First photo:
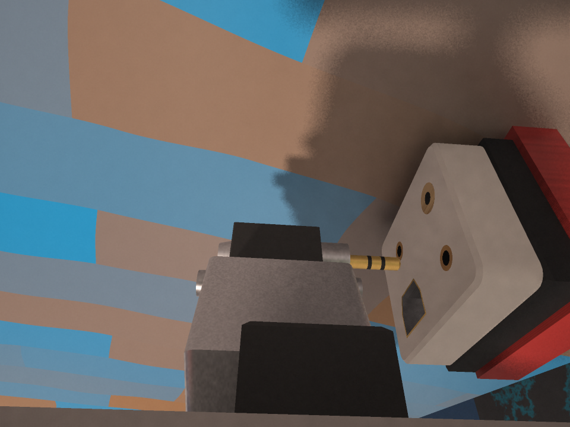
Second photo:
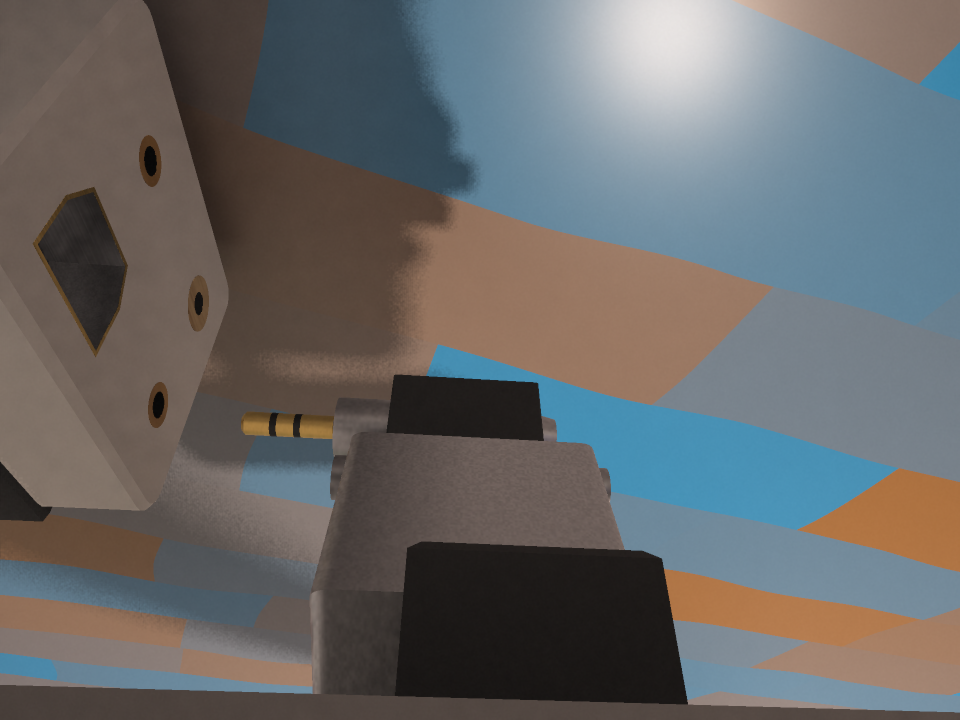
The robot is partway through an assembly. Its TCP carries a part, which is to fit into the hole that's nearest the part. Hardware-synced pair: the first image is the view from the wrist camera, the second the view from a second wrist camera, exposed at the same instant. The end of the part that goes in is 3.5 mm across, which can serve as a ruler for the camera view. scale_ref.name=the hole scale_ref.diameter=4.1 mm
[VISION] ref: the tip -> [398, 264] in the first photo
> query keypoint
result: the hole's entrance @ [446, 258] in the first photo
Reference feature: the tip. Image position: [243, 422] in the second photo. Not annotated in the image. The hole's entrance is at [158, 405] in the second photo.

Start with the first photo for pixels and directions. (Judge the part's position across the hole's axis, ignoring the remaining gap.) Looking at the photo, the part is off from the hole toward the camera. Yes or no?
Yes

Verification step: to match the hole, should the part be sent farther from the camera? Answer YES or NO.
YES

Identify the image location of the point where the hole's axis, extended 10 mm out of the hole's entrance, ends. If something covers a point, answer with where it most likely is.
[409, 256]

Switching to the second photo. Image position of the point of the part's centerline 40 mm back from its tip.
[509, 436]

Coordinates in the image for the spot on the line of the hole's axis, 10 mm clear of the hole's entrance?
[225, 408]

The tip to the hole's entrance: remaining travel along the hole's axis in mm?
13.3 mm

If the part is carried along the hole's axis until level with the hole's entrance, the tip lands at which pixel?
[152, 418]

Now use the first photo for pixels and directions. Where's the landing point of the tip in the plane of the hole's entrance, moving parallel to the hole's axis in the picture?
[448, 266]
